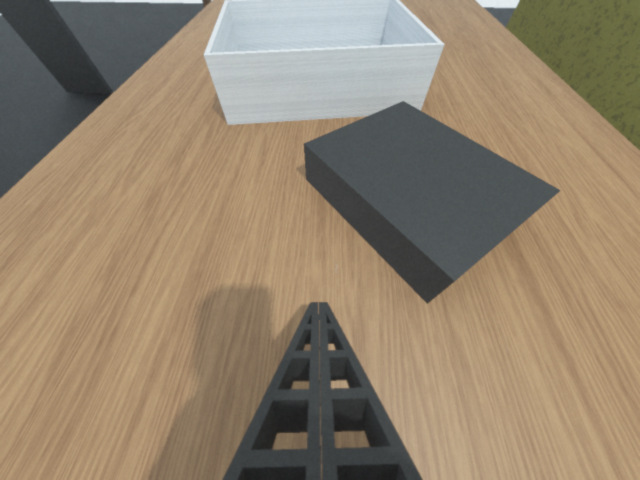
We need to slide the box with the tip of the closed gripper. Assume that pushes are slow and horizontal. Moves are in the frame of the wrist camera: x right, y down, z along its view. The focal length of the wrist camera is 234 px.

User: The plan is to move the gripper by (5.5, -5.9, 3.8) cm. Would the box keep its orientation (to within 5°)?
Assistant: Yes.
